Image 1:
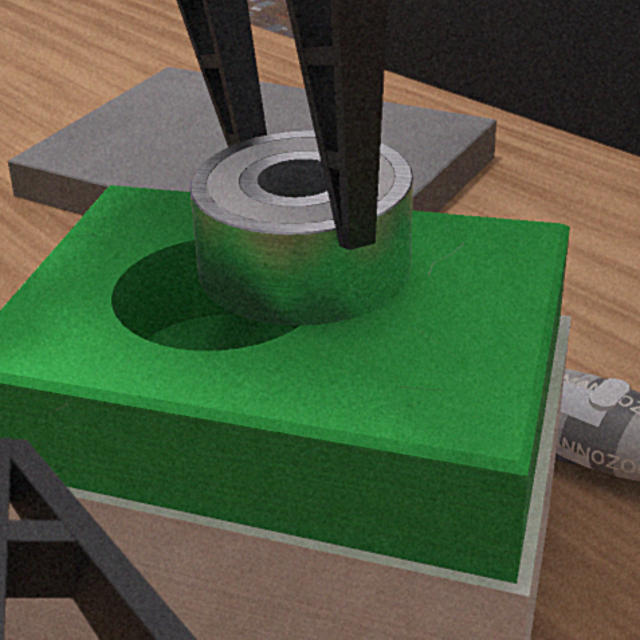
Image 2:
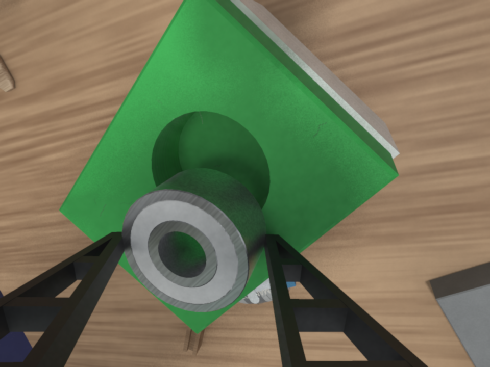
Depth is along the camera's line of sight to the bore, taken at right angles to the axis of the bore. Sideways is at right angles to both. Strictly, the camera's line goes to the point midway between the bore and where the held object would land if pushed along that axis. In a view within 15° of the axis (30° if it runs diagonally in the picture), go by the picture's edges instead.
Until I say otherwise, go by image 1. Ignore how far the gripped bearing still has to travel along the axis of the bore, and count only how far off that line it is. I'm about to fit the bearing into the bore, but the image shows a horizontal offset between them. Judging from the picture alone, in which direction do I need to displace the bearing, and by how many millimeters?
Left, 18 mm.

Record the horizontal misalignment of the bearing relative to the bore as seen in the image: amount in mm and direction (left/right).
18 mm right

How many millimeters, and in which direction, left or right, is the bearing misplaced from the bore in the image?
18 mm, right

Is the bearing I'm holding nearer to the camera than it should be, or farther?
It's farther than it should be.

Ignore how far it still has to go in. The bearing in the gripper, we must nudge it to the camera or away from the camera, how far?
To the camera, 7 mm.
